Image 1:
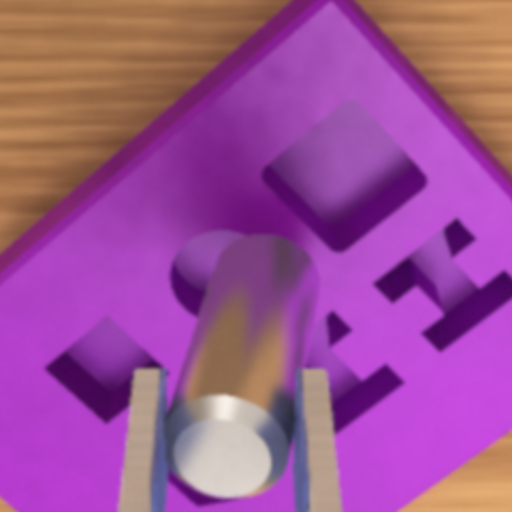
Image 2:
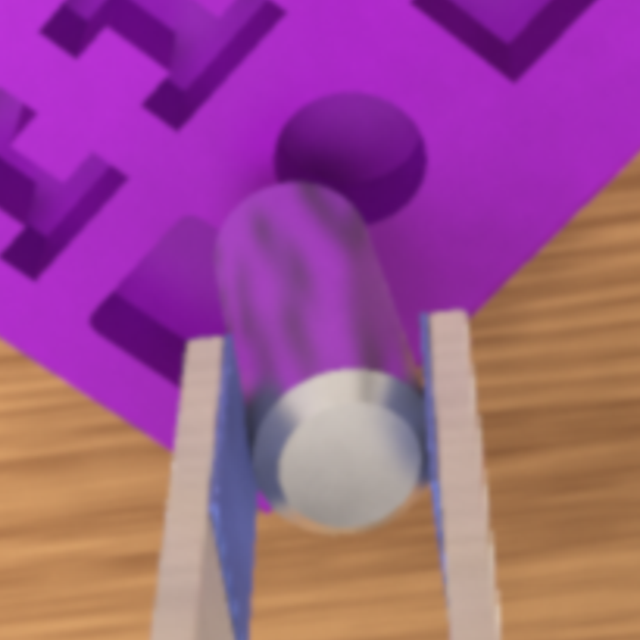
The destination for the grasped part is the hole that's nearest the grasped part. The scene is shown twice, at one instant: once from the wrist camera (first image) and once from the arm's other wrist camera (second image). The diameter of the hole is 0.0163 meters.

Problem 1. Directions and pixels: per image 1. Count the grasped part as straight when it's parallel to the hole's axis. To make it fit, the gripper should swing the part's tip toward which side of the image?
Left

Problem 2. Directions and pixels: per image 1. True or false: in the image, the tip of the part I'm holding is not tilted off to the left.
True

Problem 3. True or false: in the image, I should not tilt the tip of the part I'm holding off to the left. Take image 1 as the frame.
False

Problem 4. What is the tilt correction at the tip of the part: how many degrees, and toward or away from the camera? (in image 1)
4° away from the camera

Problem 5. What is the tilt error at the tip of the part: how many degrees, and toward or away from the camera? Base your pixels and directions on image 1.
4° toward the camera

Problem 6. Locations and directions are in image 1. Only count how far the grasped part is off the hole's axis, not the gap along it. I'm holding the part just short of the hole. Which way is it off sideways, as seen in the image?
Right.

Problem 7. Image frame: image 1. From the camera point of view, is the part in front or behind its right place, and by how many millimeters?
In front, 5 mm

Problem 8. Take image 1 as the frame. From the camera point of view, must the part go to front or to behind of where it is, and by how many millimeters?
To behind, 5 mm

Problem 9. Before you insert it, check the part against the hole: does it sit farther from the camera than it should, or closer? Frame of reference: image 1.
Closer
